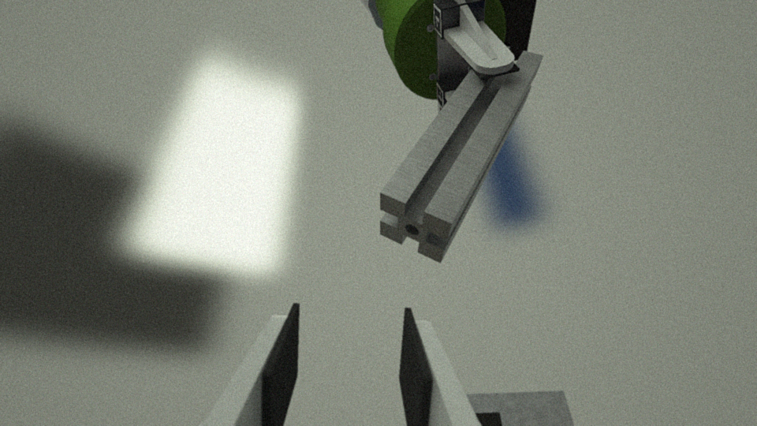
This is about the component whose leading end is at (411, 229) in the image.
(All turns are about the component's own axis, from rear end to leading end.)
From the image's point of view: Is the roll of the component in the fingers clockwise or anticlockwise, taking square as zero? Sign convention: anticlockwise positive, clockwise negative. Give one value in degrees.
-10
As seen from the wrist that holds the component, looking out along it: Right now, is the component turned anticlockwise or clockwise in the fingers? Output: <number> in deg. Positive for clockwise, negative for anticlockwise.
-10
